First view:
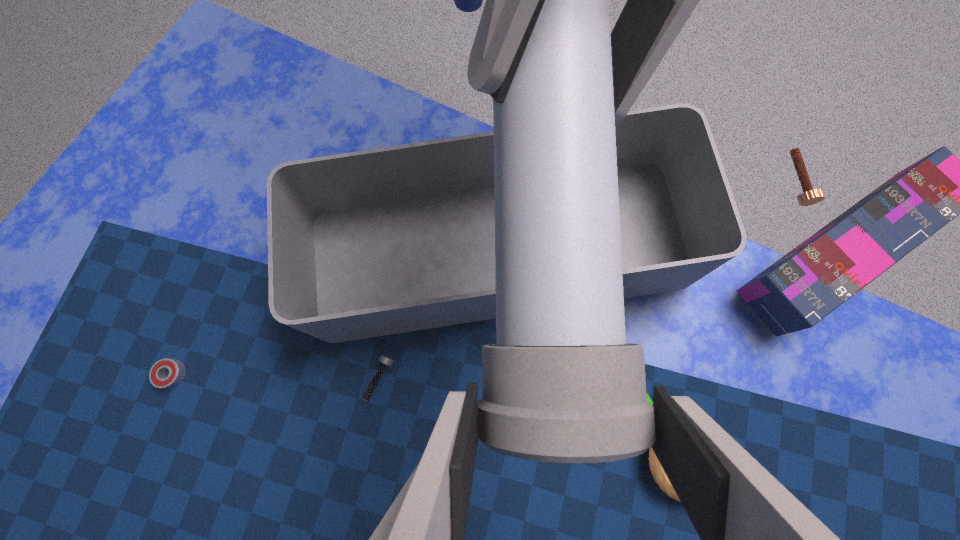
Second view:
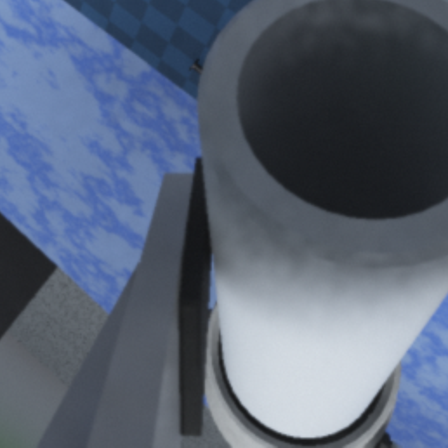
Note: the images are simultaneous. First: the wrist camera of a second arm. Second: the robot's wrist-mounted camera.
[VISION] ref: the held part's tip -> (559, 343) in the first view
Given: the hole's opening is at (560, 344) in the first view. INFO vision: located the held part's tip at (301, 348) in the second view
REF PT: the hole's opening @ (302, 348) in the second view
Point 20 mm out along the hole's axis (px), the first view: (558, 267)
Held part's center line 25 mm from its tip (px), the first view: (556, 248)
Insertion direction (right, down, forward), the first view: [0.01, 0.99, -0.13]
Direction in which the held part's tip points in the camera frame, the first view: [0.01, 0.99, -0.13]
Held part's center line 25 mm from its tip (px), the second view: (308, 317)
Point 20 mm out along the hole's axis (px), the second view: (308, 324)
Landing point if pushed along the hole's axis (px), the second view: (301, 348)
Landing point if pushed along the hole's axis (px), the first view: (559, 344)
